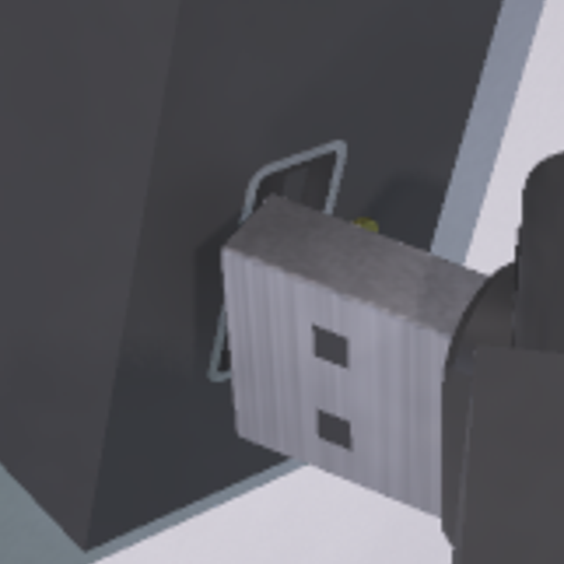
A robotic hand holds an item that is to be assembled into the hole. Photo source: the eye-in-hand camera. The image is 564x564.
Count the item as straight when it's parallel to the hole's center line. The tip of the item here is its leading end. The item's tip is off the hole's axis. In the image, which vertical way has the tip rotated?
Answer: Down
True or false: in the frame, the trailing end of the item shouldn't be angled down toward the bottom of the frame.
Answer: False
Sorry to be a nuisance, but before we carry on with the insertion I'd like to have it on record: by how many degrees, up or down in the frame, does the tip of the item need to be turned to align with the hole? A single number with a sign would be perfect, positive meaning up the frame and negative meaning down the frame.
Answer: +20.6°
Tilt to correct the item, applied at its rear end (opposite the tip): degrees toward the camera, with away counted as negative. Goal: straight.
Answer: 4.8°
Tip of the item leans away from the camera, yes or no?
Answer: No
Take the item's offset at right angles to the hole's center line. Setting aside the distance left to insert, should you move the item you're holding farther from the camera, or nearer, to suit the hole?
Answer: Farther
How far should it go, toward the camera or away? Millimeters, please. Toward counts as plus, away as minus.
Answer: -2.4 mm
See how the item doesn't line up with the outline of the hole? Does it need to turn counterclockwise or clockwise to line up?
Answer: clockwise
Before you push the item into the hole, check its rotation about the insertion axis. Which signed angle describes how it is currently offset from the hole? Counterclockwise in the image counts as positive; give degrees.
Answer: +10.0°
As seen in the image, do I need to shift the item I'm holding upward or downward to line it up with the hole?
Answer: upward
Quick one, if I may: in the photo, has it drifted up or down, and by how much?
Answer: Down, 2.6 mm
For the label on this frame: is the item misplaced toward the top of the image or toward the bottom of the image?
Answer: Bottom
